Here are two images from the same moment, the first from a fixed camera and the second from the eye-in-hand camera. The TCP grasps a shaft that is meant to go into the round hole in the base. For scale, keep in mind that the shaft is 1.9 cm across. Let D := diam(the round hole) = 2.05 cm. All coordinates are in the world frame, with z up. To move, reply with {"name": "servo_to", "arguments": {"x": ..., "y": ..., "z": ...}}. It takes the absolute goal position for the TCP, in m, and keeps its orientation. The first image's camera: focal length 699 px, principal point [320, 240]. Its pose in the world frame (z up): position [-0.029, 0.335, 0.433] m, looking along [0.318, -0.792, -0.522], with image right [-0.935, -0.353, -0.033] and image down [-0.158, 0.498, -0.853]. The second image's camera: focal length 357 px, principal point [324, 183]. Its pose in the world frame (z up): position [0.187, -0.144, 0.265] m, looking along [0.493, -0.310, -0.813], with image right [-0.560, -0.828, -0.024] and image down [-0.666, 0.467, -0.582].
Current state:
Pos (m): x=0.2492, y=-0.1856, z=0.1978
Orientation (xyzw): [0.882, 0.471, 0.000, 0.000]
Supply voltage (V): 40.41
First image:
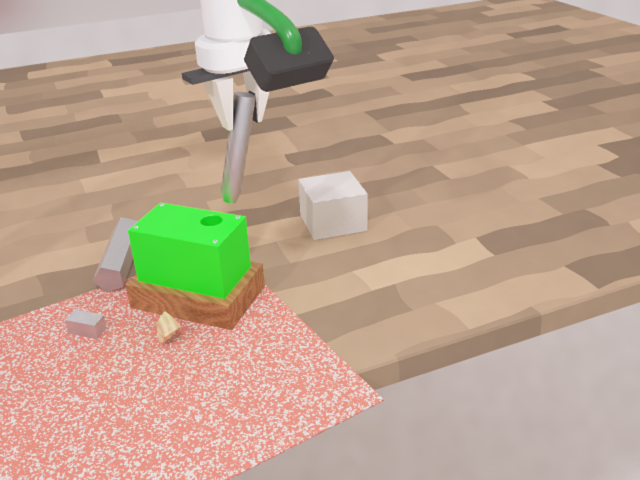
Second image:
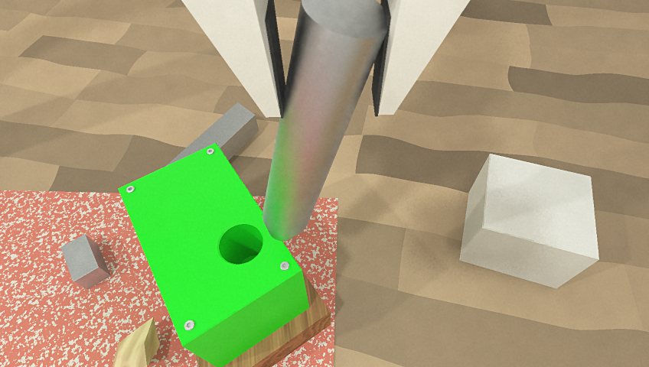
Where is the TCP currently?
x=0.2492, y=-0.1856, z=0.1978
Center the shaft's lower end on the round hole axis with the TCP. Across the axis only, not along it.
{"name": "servo_to", "arguments": {"x": 0.2606, "y": -0.1683, "z": 0.1978}}
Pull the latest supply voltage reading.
40.41 V
